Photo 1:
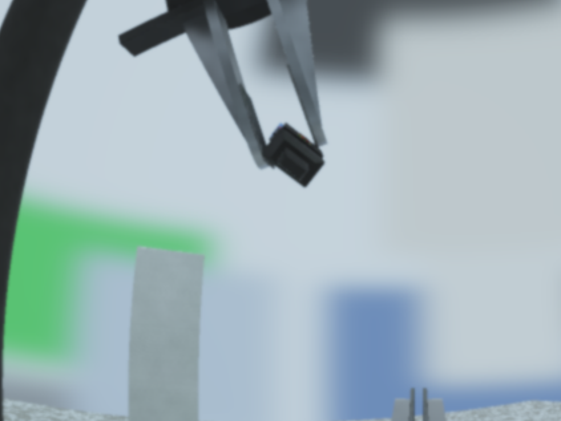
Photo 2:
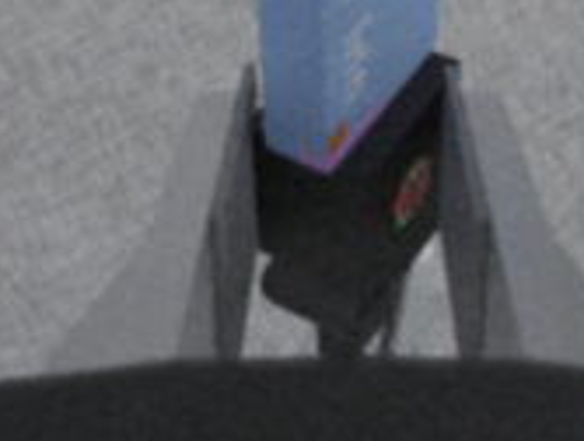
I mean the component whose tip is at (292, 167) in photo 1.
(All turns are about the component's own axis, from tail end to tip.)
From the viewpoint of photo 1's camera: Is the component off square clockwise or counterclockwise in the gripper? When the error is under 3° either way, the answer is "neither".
Counterclockwise
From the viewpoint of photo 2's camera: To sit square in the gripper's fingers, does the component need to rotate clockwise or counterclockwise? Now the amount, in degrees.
Counterclockwise, 31°
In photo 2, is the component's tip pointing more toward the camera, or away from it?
Away
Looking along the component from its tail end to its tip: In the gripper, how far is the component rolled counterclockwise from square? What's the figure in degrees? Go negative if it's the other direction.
-31
